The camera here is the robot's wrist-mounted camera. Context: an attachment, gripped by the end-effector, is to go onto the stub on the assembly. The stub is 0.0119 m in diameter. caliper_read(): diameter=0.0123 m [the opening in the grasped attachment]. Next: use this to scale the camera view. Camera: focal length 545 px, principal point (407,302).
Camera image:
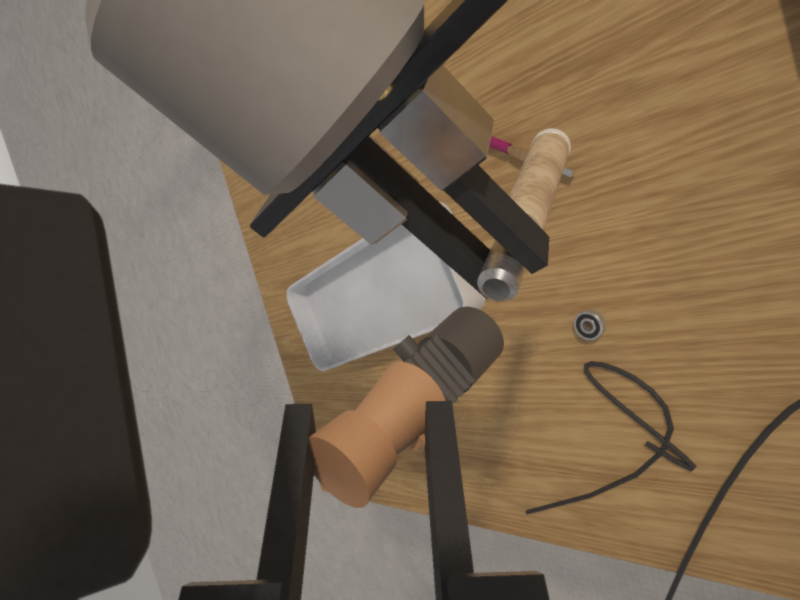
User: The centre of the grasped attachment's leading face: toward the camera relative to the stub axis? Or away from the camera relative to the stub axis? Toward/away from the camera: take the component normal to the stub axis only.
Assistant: away

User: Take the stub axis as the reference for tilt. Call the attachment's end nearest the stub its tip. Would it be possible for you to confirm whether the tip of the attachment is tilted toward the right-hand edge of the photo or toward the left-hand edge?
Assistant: It is tilted toward the right-hand edge.

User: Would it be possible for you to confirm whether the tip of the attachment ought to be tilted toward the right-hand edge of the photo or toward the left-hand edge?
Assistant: It ought to be tilted toward the left-hand edge.

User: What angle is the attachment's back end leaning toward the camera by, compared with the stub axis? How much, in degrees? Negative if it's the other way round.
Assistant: 1

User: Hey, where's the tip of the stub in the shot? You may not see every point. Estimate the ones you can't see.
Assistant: (496,289)

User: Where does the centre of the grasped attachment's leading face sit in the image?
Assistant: (476,333)

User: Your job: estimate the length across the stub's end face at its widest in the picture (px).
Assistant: 28 px

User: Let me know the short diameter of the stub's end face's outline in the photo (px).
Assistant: 21 px

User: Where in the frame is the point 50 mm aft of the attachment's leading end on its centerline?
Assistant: (357,450)

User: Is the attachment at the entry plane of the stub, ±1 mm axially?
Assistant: no

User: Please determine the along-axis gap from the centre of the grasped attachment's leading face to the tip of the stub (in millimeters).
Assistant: 13 mm

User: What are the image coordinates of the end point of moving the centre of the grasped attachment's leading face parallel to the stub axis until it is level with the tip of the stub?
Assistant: (487,305)
